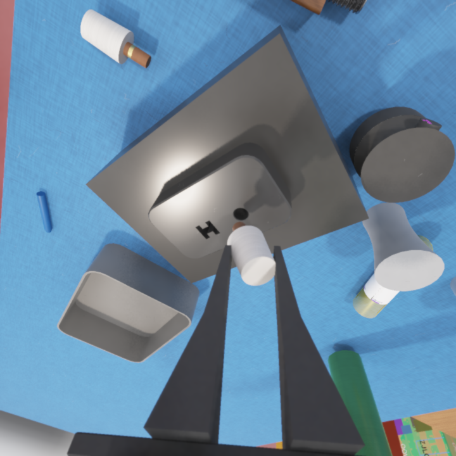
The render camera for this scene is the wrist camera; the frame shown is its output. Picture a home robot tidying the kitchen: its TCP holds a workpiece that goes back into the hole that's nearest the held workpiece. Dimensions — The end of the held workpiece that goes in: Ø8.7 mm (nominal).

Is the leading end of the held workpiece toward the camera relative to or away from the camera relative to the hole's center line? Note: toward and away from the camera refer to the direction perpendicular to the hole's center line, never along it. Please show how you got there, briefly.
Tip at (239, 227), hole at (240, 214)
Gap along the axis ≈ 11.7 mm
Pushed straight in, it lands at (241, 216)
Its miss has a component of 1.6 px away from the camera
Scale that way ≈ 1.21 px/mm
Offset = 1.6 / 1.21 = 1.3 mm
So: Away

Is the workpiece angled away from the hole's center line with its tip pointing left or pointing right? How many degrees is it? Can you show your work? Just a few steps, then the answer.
Tip at (239, 227)
30 mm back along its center line: (252, 255)
If it were straight, that would be at (232, 262)
The difference has a component of 17.7 px right
At about 1.86 px/mm, that's 17.7 / 1.86 = 9.5 mm
Its back end leans asin(9.5 / 30) = 18° that way, so its tip points left
So: 18 degrees left

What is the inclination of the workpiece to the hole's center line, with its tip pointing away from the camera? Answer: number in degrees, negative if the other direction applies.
11
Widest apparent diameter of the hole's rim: 15 px
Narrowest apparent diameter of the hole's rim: 12 px
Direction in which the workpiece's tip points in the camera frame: [-0.19, -0.51, 0.84]
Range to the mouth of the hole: 18.0 cm
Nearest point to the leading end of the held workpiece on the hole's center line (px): (238, 225)
